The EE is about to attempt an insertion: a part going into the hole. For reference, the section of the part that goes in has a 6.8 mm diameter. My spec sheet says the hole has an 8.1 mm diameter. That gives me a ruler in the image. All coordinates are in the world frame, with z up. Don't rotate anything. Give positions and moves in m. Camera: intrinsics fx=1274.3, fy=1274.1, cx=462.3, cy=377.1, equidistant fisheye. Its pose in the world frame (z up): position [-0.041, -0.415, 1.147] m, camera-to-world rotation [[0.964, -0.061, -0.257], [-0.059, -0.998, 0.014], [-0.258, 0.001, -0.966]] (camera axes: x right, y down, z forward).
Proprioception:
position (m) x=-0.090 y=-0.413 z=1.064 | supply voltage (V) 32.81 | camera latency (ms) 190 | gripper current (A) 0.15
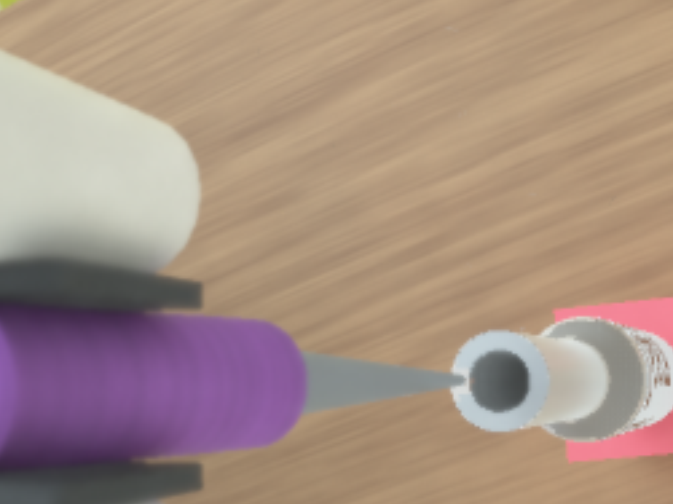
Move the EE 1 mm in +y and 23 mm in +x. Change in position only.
x=0.023 y=0.001 z=0.000
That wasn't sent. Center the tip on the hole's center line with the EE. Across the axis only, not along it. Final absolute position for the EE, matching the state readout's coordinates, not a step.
x=-0.087 y=-0.413 z=1.064
